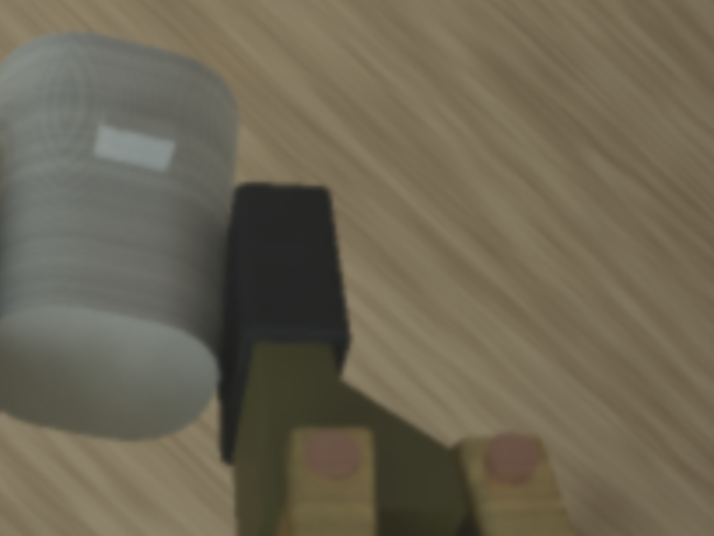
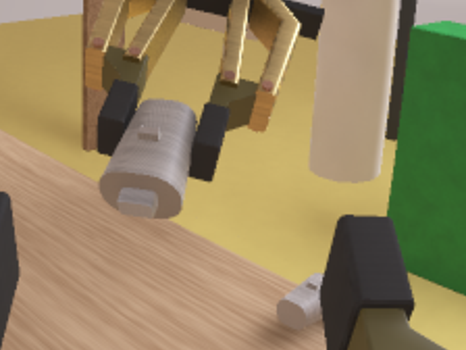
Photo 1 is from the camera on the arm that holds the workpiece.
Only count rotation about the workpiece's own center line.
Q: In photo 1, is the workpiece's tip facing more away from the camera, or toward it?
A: Away
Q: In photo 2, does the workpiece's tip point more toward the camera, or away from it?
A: Toward
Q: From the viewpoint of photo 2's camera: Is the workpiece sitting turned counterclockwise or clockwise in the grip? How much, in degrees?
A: Counterclockwise, 12°
